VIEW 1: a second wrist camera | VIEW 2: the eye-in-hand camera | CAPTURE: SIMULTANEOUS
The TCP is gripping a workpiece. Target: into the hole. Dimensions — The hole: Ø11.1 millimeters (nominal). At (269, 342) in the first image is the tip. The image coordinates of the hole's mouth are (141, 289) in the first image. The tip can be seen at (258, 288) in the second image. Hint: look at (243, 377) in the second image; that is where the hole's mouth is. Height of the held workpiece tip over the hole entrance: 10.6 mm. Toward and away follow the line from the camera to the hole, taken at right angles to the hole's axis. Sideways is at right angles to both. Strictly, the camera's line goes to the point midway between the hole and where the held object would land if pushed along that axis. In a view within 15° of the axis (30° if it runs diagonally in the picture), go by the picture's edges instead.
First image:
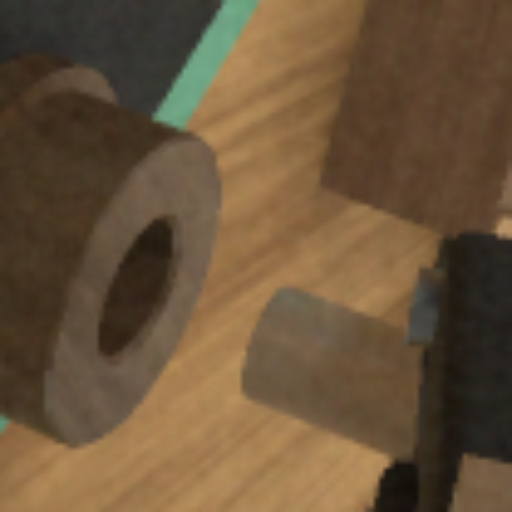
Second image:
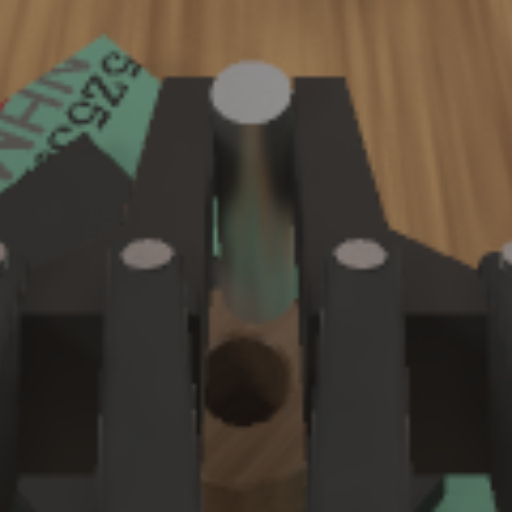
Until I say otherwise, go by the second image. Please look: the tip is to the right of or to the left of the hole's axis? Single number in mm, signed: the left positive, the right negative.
-1.8
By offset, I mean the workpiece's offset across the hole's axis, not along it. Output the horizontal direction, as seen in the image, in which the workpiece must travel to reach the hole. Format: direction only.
left
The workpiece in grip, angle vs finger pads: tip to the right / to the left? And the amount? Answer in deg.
1° right
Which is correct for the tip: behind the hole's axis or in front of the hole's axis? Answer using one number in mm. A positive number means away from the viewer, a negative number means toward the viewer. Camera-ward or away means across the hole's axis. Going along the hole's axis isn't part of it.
3.7
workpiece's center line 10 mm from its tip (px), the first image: (378, 384)
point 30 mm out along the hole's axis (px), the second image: (242, 198)
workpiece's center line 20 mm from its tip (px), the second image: (253, 167)
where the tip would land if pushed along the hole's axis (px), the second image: (258, 348)
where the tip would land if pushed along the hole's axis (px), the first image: (160, 296)
